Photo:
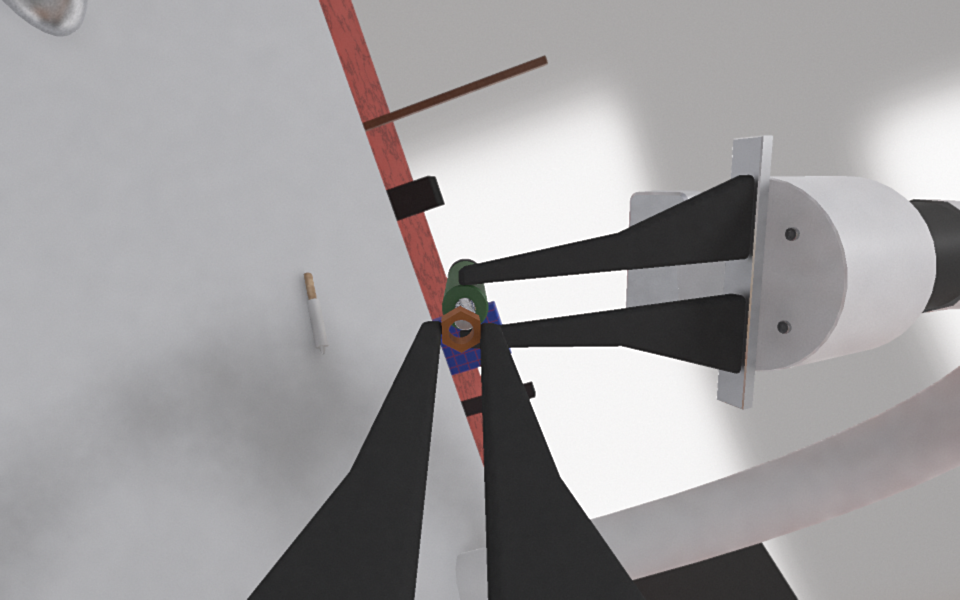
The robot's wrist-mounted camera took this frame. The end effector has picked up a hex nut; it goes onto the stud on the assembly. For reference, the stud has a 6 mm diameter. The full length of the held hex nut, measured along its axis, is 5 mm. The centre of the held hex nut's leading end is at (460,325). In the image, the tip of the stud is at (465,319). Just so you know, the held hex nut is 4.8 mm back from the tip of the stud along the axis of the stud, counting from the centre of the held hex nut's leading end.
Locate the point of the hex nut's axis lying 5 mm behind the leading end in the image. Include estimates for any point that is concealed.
(461,332)

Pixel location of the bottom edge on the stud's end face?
(465,330)

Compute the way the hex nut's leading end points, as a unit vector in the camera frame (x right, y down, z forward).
[-0.07, -0.27, 0.96]

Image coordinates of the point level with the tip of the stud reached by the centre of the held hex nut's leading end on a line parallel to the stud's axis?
(460,321)

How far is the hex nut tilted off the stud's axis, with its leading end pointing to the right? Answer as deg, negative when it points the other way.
-2.8

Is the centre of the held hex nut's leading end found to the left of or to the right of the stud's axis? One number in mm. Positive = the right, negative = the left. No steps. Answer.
-1

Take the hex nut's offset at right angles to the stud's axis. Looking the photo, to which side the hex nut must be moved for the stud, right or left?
Right

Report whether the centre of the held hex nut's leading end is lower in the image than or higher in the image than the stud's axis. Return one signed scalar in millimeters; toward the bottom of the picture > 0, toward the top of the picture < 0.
1

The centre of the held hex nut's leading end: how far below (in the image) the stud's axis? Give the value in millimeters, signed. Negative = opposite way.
1

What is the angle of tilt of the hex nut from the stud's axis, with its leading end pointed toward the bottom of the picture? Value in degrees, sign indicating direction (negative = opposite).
-5.0

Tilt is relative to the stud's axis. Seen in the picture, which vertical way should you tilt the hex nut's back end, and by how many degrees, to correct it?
Up, 5.0°
